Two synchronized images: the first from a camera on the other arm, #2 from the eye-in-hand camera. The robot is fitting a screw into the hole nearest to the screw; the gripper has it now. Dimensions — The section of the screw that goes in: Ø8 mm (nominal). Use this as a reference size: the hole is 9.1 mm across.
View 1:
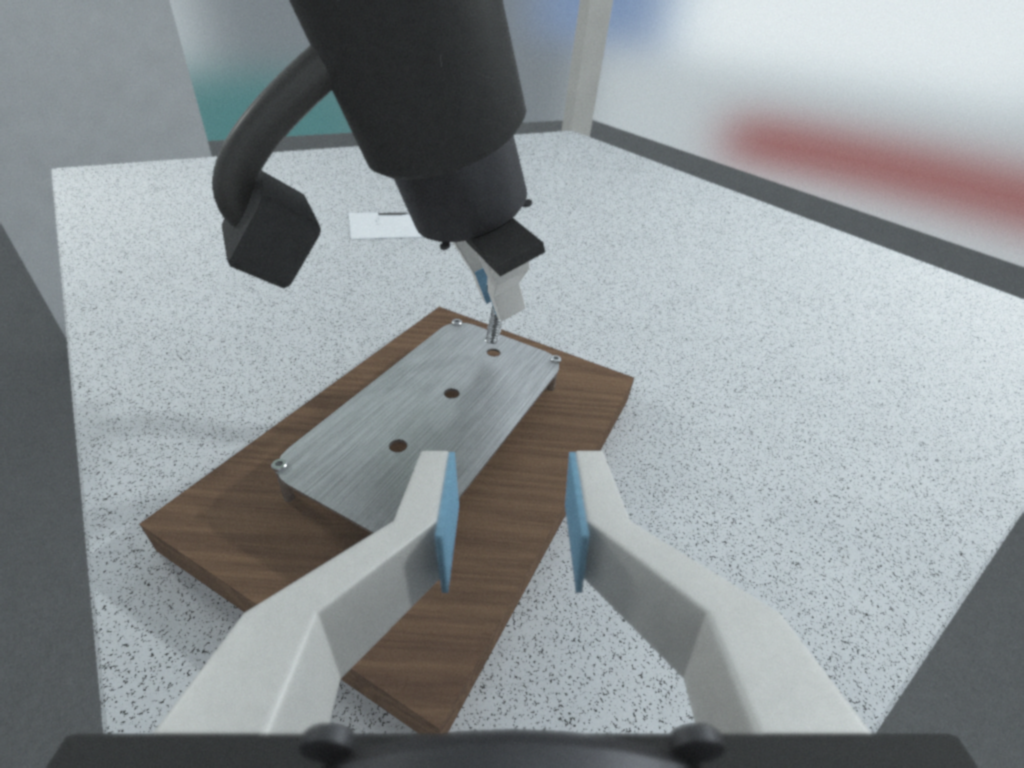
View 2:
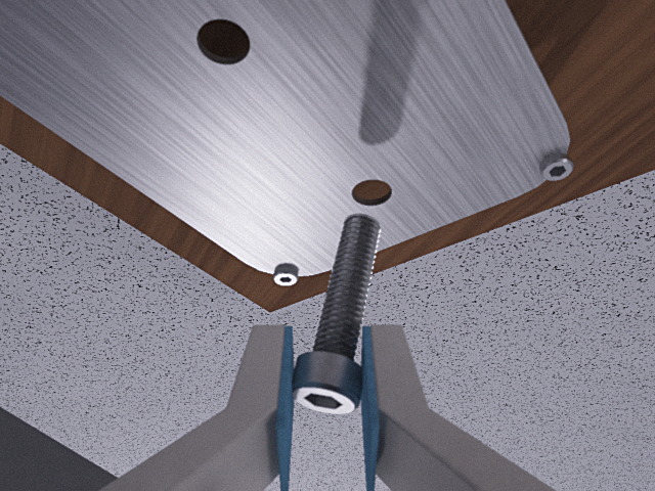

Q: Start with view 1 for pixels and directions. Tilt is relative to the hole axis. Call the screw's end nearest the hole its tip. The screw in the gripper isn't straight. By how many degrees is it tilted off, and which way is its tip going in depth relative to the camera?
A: 10°, tip away from the camera

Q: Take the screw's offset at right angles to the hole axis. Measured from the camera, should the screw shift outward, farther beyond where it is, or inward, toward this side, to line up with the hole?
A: Outward

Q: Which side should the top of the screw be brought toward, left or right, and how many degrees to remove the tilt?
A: Left, 6°

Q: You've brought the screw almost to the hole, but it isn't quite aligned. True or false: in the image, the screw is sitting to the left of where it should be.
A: True

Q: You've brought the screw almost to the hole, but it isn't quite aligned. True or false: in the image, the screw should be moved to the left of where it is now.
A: False

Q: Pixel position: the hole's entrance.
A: (493, 352)

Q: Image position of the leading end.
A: (491, 340)

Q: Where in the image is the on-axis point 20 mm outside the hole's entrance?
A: (495, 325)

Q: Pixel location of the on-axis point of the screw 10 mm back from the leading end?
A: (494, 328)

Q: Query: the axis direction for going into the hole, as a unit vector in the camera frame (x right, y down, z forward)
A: [-0.09, 0.78, 0.63]

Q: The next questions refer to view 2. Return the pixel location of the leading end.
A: (362, 224)

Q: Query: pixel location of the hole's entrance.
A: (371, 193)

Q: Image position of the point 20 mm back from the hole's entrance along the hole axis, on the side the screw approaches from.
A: (376, 267)

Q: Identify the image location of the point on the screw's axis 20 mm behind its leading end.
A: (344, 307)

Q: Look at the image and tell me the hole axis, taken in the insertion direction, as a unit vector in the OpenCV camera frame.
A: [0.00, -0.81, 0.59]

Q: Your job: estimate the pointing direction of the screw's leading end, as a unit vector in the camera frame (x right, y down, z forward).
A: [0.21, -0.80, 0.56]

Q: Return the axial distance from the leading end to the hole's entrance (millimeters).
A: 11.7

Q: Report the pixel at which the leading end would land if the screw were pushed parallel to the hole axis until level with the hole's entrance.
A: (360, 182)

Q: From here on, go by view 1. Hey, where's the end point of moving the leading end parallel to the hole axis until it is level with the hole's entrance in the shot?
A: (490, 356)
